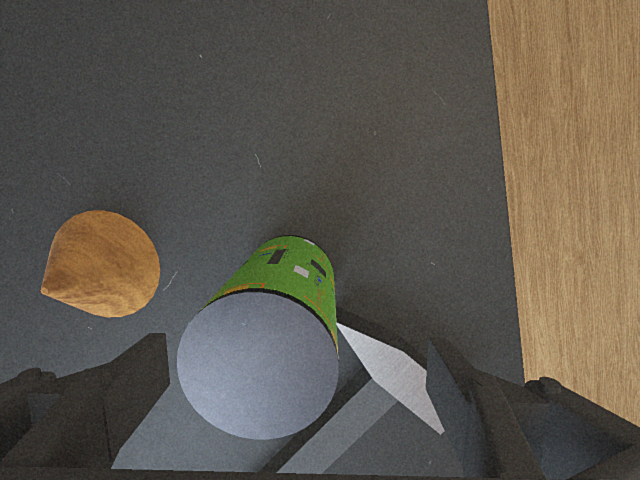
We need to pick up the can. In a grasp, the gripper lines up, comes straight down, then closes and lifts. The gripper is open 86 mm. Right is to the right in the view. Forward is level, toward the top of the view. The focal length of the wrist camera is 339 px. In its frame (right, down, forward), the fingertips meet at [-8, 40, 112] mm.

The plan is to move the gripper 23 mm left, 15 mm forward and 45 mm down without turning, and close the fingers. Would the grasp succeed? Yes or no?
No

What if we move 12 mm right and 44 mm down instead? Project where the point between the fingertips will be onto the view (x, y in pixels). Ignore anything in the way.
[330, 310]

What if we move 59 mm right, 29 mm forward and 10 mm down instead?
[470, 269]

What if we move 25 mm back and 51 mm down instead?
[306, 350]

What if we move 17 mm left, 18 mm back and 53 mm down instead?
[272, 336]
